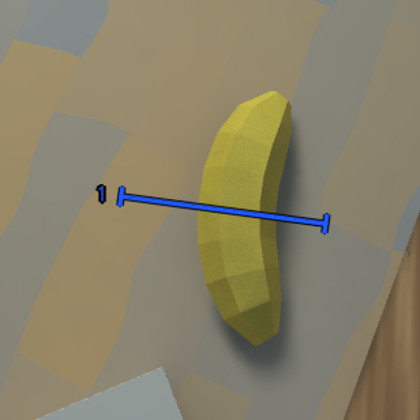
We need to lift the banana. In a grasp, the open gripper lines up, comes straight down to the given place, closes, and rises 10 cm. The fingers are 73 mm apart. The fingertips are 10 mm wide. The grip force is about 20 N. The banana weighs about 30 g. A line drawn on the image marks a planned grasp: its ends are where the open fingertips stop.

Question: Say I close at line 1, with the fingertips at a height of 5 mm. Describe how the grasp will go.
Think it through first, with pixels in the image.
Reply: Open fingertips: [121, 196] and [325, 223]
Way in: clear.
The fingers overlap it by 18 mm from their tips.
Width at the pads: 27 mm
Once gripped, the pads press on it head-on.
Weight: about 30 g
Center of mass: [245, 210], 3 mm horizontally from the middle of where it's gripped
The pads can hold that.
Answer: It's held firmly, and lifts cleanly.
